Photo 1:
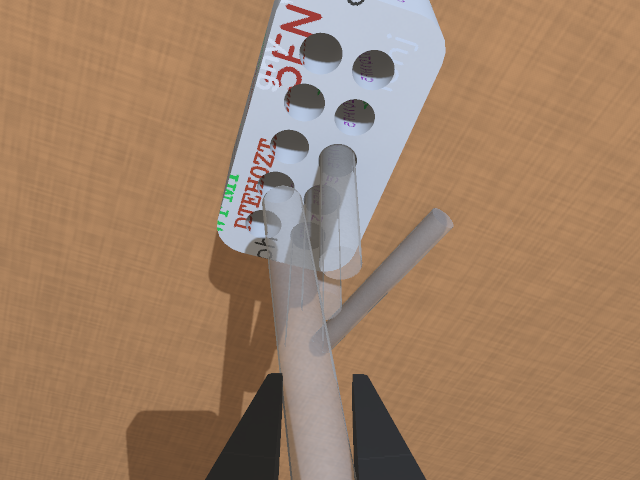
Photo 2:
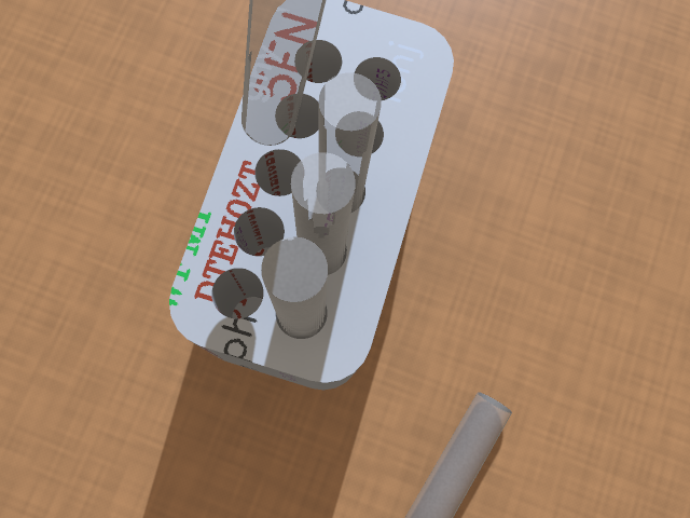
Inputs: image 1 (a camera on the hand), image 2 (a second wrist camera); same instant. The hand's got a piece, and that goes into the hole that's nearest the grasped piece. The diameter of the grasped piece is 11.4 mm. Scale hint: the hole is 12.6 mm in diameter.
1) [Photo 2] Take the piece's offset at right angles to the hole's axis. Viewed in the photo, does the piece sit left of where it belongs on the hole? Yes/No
Yes

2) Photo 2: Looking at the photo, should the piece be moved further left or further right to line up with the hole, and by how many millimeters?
Further right, 0.7 mm

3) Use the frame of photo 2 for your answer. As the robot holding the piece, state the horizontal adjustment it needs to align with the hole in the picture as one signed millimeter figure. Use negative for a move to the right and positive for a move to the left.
-0.7 mm

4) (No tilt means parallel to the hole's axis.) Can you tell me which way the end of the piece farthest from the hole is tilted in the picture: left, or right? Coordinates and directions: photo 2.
Right

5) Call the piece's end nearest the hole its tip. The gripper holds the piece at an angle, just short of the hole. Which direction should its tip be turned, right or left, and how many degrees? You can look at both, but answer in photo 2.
Right, 8 degrees
